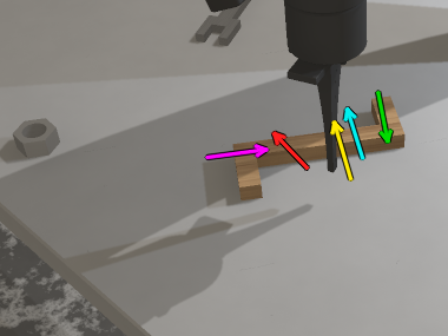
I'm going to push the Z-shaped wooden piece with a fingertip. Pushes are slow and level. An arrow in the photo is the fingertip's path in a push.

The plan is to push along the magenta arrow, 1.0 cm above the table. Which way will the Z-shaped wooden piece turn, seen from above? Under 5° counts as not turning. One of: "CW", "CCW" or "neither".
neither
